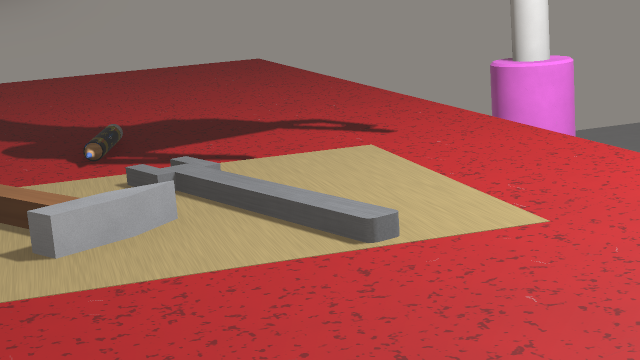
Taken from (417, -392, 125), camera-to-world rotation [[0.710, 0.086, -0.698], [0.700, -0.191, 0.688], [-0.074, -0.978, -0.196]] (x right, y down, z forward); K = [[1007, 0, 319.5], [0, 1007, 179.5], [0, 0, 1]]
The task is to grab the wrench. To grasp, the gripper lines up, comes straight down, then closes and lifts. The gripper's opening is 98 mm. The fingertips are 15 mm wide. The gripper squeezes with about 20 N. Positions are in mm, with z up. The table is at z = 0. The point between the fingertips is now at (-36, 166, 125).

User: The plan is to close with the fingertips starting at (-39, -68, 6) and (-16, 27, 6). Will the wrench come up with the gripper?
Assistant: Yes
